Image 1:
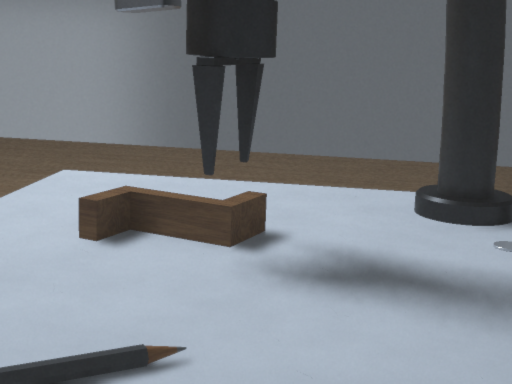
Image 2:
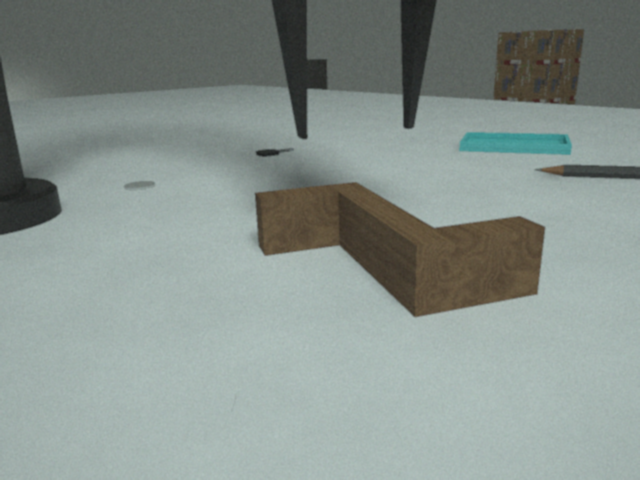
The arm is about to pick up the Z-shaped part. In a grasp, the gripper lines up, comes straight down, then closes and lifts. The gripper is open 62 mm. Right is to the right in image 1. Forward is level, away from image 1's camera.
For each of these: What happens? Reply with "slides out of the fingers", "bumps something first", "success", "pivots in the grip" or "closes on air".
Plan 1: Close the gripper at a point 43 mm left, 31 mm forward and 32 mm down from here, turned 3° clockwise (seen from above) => success
